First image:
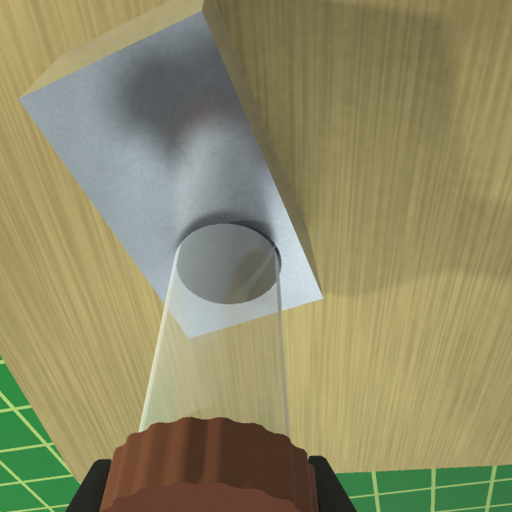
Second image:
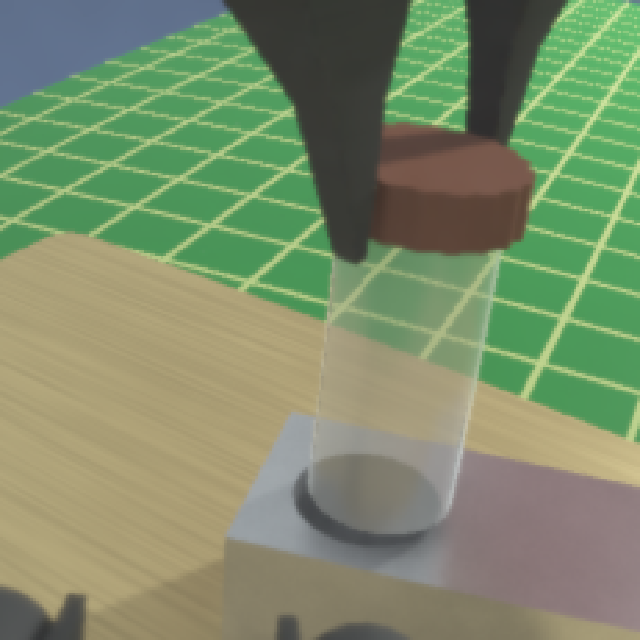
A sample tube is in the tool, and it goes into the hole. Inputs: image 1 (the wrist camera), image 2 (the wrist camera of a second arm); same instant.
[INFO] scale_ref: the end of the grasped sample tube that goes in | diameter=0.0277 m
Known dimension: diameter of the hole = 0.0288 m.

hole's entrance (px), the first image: (228,266)
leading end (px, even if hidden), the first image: (226,264)
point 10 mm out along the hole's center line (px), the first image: (228,291)
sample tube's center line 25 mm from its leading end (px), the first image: (221,334)
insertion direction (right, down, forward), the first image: [0.00, -0.62, 0.79]
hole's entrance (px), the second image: (366,497)
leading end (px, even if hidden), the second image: (379,492)
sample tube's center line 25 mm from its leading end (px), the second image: (397,380)
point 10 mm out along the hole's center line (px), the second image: (372,455)
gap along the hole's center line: 2 mm
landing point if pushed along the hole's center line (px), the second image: (378,501)
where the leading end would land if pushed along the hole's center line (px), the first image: (226,259)
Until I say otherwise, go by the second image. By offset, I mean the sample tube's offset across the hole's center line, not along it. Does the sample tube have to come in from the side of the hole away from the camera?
No
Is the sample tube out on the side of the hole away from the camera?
No
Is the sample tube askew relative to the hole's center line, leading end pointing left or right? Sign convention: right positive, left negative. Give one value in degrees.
-1
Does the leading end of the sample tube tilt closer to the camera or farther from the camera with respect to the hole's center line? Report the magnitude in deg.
2 degrees closer
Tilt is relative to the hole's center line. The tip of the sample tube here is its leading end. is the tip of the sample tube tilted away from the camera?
no
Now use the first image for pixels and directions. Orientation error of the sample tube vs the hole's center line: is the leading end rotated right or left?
right
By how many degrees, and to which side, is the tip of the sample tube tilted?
2° to the right
